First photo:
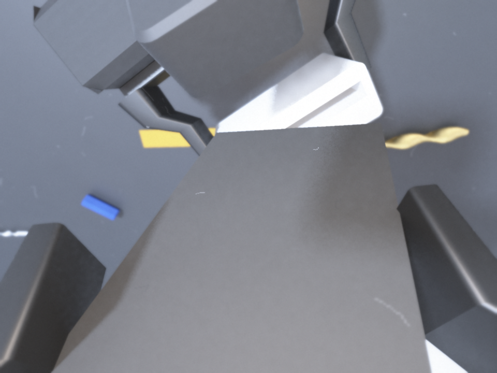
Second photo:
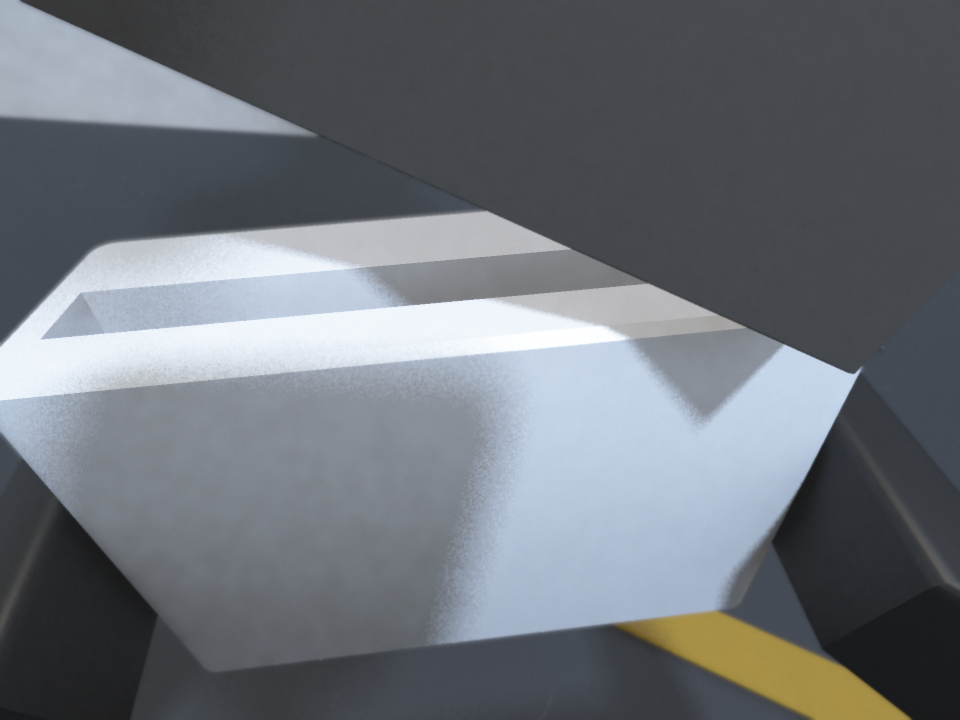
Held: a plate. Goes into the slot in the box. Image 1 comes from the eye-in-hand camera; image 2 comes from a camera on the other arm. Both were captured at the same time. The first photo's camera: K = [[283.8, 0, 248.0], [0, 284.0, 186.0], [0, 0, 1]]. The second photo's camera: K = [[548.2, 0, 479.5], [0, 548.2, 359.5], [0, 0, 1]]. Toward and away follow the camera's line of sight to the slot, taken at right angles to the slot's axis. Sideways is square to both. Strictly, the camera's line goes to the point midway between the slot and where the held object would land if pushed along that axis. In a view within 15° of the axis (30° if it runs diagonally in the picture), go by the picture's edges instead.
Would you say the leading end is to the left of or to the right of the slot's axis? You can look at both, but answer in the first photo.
left
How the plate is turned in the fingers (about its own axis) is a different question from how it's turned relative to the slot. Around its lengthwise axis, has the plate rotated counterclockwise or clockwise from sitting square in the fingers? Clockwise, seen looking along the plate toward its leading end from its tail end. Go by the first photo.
counterclockwise
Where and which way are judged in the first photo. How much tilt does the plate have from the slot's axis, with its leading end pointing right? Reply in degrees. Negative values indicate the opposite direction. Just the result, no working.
21
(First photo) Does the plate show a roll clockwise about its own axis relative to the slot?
yes
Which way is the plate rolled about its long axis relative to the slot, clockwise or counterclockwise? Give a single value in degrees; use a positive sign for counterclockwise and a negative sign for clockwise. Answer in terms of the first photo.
-23
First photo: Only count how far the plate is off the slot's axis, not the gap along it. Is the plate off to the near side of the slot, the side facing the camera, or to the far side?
near
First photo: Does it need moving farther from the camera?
Yes.
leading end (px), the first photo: (292, 135)
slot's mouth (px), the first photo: (296, 130)
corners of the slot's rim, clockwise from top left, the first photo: (230, 162), (360, 80), (367, 95), (240, 174)
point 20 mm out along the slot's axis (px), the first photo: (307, 147)
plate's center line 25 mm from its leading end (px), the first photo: (281, 172)
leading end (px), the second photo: (436, 168)
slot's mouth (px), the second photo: (420, 282)
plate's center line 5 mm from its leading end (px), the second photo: (455, 98)
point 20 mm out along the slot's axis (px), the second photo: (387, 28)
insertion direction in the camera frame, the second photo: [0.04, 0.77, 0.63]
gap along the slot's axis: 11.5 mm
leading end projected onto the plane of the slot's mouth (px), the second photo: (448, 302)
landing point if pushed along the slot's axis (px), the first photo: (287, 126)
